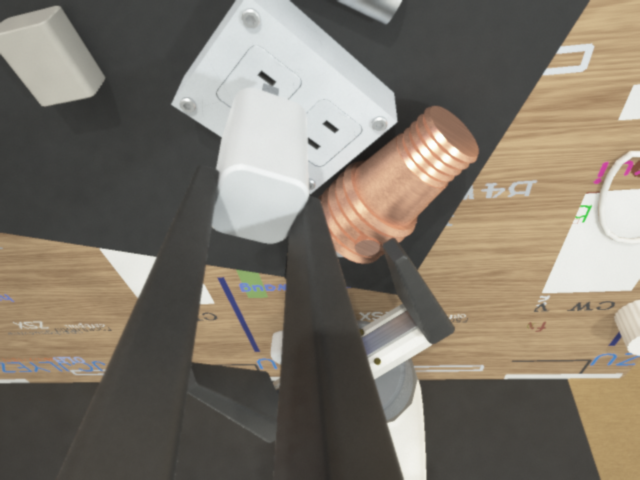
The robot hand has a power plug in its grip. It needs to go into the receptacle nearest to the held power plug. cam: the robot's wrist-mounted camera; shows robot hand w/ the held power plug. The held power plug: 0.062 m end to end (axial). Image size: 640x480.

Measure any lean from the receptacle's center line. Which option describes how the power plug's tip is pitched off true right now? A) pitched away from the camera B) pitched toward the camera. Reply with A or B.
A
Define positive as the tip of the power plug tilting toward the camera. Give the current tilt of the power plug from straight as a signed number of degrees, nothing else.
-1.9
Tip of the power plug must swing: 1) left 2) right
2
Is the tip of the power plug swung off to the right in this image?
No.
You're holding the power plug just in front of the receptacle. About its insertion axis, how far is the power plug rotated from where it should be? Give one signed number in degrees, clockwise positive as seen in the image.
-17.6°
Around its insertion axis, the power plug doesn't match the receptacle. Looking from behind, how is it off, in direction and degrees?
Counter-clockwise by 17.6°
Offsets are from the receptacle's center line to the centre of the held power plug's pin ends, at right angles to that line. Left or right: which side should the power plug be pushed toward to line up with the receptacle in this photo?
left
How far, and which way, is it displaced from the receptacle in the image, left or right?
4 mm right
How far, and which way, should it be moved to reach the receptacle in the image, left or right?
4 mm left
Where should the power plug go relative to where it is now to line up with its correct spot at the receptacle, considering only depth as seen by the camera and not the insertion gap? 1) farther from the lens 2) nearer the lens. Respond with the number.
1
